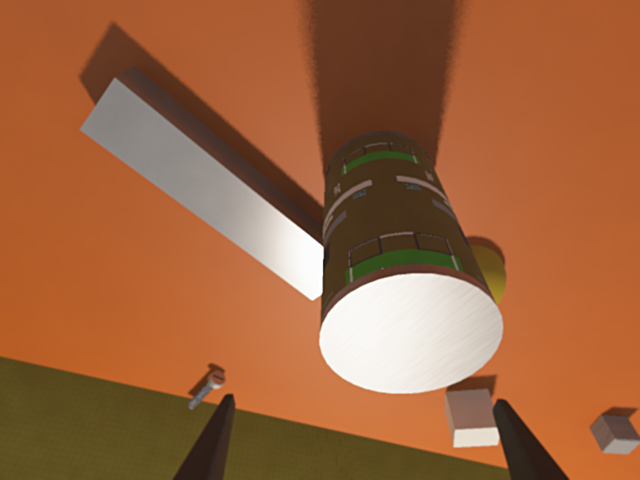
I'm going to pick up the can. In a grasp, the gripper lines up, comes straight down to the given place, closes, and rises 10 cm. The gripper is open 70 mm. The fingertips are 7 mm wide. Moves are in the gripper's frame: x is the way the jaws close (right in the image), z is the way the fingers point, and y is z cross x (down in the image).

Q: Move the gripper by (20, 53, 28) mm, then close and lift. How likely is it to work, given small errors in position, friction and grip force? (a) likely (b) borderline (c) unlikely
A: c

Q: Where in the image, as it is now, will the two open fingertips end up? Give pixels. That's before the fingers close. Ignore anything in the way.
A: (313, 411) and (488, 414)

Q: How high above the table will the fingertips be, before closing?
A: 130 mm
